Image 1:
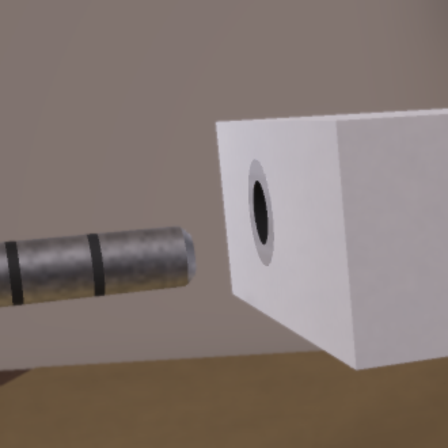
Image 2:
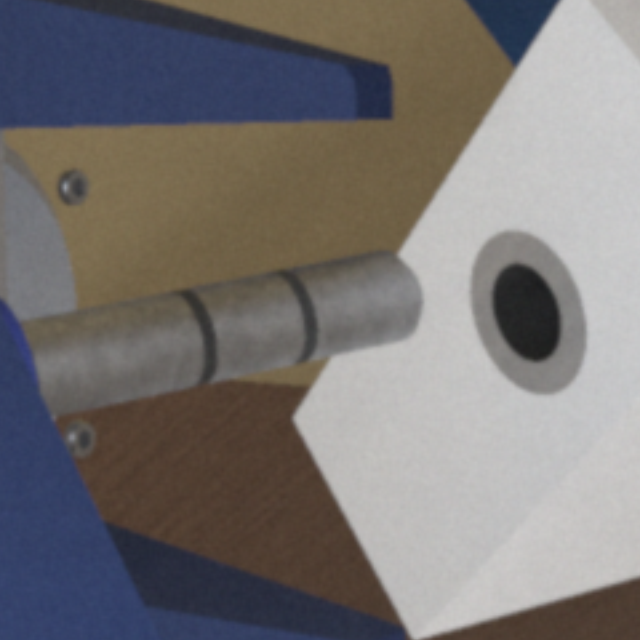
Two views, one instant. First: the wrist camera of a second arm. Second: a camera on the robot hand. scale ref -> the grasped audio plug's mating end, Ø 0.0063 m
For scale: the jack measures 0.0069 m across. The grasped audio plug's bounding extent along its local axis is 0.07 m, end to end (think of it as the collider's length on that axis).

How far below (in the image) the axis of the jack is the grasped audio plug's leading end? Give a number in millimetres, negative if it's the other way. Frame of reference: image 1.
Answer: 3.8
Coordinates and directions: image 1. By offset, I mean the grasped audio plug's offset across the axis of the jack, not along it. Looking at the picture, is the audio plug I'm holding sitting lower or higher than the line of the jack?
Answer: lower
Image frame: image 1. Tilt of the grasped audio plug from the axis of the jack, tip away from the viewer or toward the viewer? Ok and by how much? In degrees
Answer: 0°
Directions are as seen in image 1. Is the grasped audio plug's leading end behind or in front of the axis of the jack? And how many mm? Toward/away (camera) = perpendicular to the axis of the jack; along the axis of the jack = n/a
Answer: in front, 0.2 mm
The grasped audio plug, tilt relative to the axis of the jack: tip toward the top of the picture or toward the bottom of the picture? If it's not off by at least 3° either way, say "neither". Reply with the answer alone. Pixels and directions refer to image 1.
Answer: neither
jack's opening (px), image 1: (260, 212)
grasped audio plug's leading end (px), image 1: (191, 255)
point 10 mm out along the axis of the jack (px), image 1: (163, 221)
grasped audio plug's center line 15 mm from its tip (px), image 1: (36, 271)
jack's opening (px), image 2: (526, 312)
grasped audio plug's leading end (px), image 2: (402, 293)
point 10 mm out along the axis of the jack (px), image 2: (404, 339)
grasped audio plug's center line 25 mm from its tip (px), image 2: (76, 360)
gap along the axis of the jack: 7.7 mm
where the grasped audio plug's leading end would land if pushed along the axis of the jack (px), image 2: (494, 274)
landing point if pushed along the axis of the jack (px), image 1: (265, 247)
